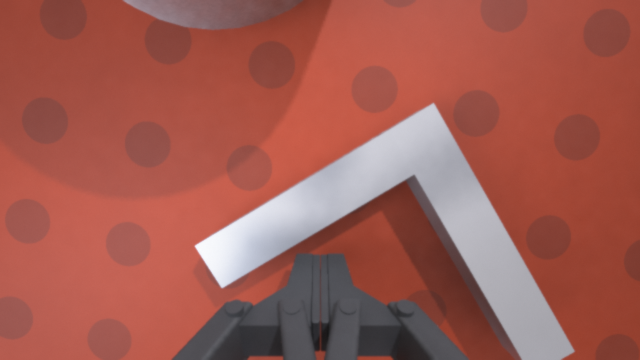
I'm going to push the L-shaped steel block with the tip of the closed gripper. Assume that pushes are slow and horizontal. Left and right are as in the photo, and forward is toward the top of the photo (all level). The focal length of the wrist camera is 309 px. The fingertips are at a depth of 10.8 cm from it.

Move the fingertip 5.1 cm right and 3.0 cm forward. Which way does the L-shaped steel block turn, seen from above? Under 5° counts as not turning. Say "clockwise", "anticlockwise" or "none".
none
